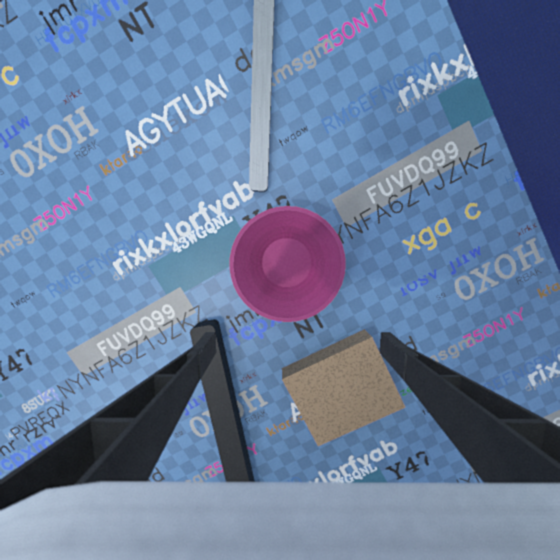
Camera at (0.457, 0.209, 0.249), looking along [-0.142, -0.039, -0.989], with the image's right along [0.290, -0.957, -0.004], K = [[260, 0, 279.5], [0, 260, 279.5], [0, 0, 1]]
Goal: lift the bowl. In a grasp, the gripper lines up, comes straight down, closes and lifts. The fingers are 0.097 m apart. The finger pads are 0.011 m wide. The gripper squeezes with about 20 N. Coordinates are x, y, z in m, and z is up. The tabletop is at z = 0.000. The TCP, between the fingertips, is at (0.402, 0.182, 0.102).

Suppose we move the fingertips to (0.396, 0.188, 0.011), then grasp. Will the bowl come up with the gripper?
No

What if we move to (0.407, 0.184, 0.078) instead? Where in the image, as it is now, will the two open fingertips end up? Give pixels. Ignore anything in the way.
(224, 322) and (366, 322)

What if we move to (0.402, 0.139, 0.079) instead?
(285, 348) and (426, 348)
